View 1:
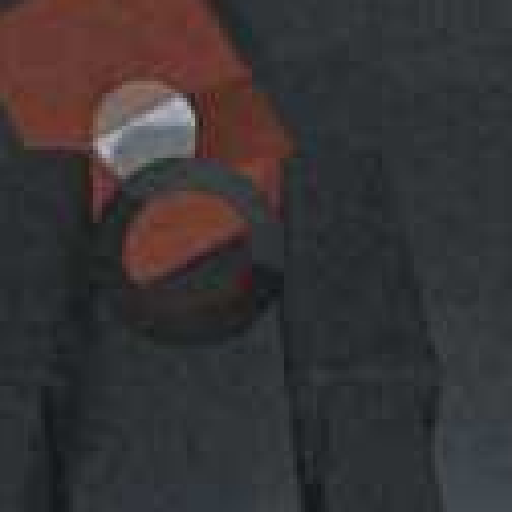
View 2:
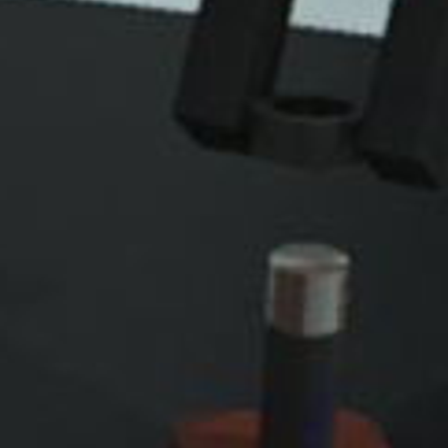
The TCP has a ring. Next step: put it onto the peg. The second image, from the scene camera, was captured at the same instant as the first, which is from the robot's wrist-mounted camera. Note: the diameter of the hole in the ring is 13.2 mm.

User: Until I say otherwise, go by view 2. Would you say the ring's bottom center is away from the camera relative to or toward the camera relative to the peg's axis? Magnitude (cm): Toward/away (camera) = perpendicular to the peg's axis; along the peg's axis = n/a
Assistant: 1.44 cm away

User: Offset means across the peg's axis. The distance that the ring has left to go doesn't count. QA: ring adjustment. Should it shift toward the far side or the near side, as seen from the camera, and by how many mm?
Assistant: Near side, 14.4 mm

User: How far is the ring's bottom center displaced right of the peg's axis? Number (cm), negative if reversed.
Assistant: -0.09

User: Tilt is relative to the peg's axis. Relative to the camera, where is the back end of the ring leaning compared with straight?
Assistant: Away from the camera

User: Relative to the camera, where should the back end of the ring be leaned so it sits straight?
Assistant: Toward the camera
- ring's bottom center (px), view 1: (184, 246)
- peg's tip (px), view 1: (144, 131)
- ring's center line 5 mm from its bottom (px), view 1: (187, 252)
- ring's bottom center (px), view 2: (311, 151)
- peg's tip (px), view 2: (309, 259)
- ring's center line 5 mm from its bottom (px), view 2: (312, 120)
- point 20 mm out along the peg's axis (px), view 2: (318, 140)
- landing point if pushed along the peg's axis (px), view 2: (306, 221)
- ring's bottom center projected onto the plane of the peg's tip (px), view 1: (184, 245)

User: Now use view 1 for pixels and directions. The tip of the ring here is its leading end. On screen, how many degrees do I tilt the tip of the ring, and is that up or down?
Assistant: 6°, down
